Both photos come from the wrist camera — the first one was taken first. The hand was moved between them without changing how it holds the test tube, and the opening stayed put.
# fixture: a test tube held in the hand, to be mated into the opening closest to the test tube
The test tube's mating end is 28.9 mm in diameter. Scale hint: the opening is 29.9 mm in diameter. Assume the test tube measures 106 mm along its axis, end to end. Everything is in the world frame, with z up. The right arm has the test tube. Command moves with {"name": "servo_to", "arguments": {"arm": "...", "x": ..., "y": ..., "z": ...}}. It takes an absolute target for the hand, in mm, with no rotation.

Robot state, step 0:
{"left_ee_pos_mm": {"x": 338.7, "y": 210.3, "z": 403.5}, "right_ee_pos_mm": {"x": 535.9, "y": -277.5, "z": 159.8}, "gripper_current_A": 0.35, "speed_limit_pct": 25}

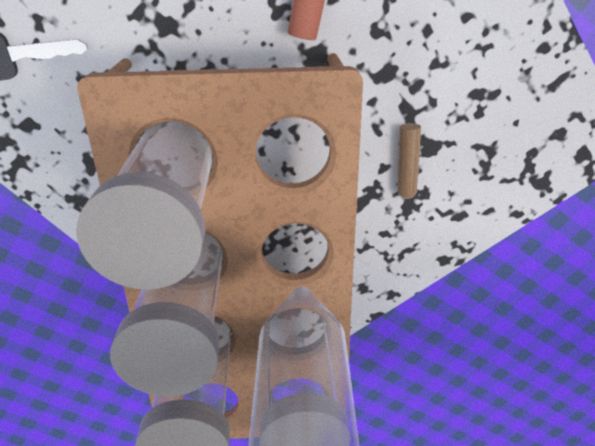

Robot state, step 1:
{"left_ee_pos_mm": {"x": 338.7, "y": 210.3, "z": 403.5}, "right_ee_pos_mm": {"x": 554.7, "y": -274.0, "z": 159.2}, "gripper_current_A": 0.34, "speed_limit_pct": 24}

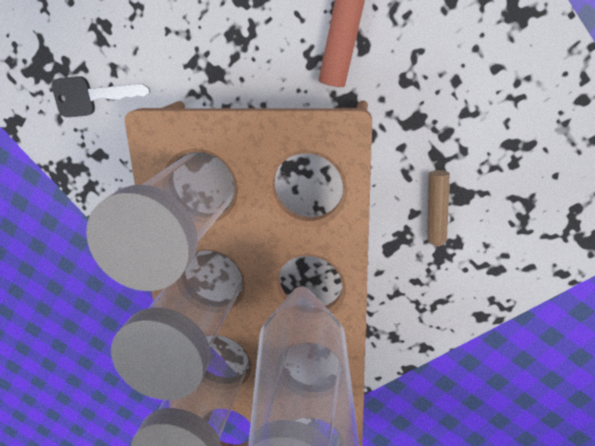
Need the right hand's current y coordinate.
-274.0 mm

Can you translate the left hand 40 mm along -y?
{"name": "servo_to", "arguments": {"arm": "left", "x": 338.7, "y": 170.3, "z": 403.5}}
